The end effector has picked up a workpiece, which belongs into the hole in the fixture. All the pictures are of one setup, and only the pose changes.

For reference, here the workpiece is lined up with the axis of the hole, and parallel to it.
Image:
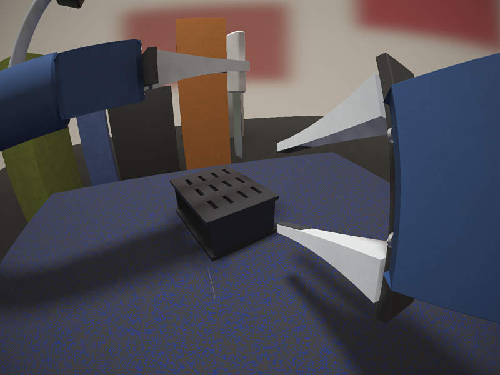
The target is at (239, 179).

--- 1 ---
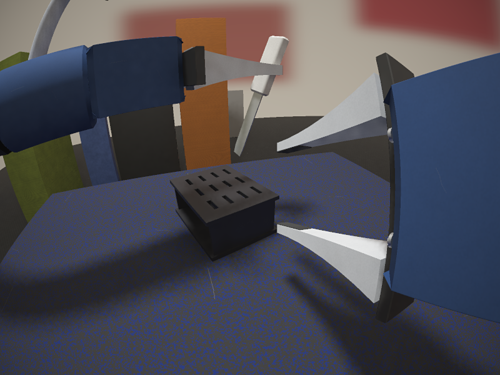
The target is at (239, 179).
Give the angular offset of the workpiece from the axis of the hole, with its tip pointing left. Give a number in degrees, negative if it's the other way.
20

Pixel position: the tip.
(236, 153)

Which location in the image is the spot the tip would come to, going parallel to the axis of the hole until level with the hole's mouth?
(238, 179)

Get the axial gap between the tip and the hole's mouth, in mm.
30.1

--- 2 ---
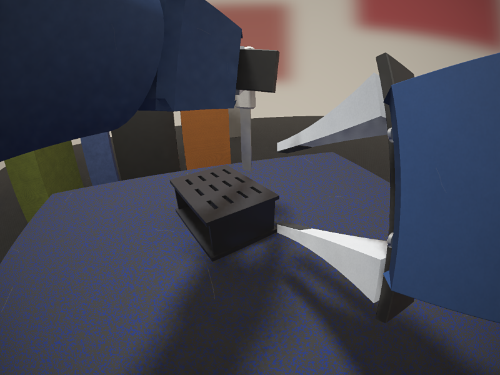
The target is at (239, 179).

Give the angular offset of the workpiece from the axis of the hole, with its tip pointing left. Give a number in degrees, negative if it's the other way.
0

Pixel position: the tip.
(246, 170)

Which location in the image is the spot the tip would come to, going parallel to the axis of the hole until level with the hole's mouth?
(247, 179)

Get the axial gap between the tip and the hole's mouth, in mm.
11.1

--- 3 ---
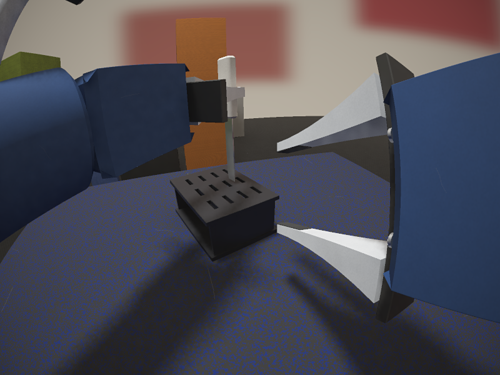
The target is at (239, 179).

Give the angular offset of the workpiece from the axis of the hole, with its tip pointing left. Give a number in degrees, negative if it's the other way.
0

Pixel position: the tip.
(231, 179)

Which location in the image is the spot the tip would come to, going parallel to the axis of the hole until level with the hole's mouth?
(231, 181)

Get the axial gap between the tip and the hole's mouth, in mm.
2.3

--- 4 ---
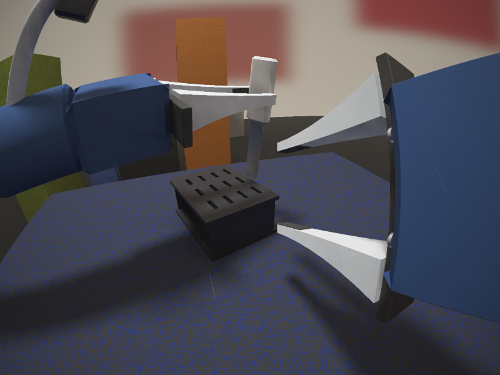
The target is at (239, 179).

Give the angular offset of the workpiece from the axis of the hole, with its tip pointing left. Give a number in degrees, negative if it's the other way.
6

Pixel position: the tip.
(250, 177)

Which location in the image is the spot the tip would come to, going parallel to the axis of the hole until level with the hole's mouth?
(250, 178)

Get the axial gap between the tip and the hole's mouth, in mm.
1.3
